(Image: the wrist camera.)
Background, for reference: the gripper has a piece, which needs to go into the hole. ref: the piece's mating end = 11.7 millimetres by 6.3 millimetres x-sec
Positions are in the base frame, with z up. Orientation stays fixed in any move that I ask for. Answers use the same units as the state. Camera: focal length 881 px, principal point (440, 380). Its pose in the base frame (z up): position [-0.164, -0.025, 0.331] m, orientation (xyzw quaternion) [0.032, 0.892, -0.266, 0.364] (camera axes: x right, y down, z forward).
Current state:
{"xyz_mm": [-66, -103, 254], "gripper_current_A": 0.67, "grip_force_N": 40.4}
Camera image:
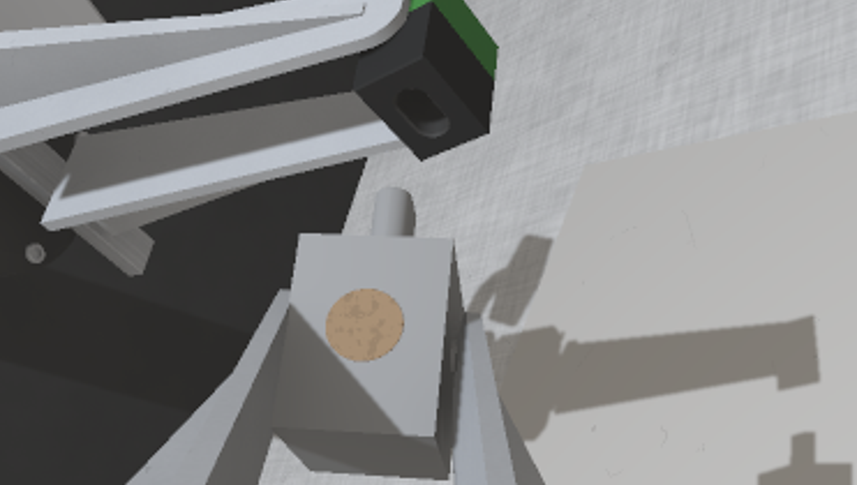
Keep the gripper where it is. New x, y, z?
[-66, -103, 254]
